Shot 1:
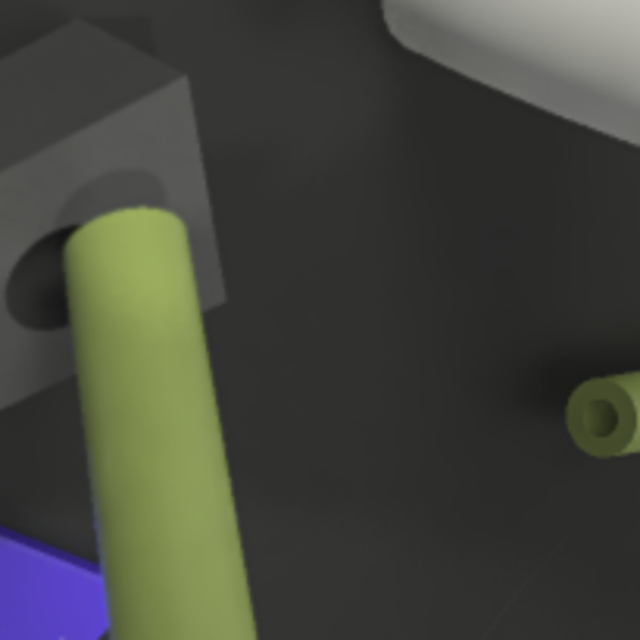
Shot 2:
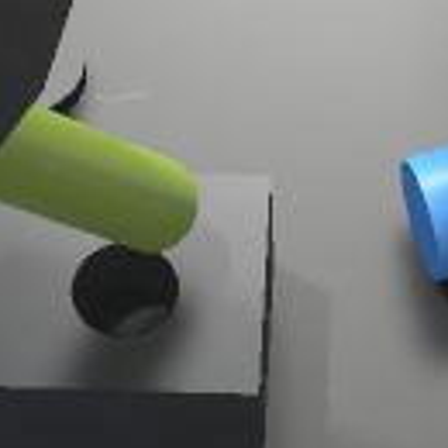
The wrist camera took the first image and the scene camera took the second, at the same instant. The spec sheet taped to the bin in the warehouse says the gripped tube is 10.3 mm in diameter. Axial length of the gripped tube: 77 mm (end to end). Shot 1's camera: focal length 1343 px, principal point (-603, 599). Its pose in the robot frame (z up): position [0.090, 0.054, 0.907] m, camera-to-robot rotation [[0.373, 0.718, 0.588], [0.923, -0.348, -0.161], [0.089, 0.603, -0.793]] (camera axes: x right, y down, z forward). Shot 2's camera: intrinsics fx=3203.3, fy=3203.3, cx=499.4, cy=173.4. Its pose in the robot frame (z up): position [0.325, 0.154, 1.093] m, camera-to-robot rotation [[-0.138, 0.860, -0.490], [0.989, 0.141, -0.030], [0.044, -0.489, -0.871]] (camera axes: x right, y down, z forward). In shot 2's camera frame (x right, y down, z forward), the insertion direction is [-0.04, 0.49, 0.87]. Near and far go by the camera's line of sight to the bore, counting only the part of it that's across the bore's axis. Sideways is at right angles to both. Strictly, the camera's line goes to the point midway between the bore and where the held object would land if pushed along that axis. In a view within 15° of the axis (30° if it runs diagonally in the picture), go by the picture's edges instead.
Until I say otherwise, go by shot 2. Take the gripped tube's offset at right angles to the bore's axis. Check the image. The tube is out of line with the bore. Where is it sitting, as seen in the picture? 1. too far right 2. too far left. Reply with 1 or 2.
1

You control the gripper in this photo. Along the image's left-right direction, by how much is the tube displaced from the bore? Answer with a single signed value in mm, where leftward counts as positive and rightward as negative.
-4.2 mm

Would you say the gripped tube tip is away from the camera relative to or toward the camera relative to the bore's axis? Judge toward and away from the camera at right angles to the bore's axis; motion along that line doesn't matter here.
away

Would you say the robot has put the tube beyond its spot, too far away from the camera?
Yes

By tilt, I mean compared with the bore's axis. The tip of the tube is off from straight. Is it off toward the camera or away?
away

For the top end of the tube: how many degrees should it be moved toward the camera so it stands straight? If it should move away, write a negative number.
-15°

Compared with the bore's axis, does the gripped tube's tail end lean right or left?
left

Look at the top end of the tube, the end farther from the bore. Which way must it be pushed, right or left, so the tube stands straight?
Right
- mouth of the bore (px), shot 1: (61, 279)
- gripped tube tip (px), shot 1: (123, 246)
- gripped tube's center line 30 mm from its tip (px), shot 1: (164, 523)
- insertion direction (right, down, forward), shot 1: [-0.09, -0.60, 0.79]
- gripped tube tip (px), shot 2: (155, 205)
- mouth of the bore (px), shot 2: (125, 289)
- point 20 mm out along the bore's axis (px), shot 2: (113, 199)
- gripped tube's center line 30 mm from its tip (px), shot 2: (15, 152)
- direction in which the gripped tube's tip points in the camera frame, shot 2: [0.36, 0.18, 0.92]
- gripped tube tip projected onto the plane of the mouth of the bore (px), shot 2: (159, 240)
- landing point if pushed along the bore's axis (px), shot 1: (81, 214)
